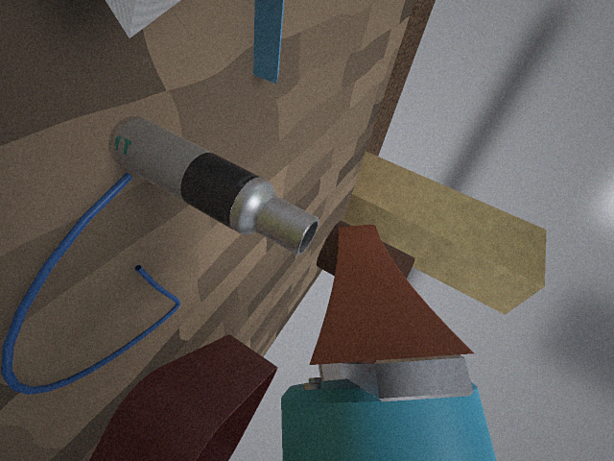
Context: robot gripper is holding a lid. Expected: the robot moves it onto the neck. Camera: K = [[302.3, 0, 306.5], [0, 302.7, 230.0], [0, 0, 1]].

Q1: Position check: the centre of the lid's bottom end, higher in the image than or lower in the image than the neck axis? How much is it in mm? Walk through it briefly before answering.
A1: Leading end at (329, 243), neck at (308, 236)
Gap along the axis ≈ 8.4 mm
Pushed straight on, it lands at (310, 233)
Its miss has a component of 3.9 px up in the image
Scale that way ≈ 2.51 px/mm
Offset = 3.9 / 2.51 = 1.6 mm
Answer: Higher, 1.6 mm
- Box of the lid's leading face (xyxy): [315, 220, 341, 266]
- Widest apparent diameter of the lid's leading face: 52 px
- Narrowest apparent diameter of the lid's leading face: 9 px
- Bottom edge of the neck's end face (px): (298, 255)
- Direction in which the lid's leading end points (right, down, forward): [-0.85, -0.46, 0.25]
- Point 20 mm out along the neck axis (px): (353, 261)
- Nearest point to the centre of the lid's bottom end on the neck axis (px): (327, 246)
